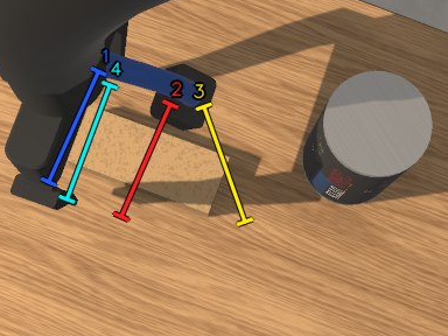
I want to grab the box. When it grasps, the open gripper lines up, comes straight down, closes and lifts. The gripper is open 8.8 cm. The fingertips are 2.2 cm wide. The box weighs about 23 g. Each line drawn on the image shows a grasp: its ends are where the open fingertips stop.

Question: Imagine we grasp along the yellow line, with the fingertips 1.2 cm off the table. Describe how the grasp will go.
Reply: It slips out as the fingers close.
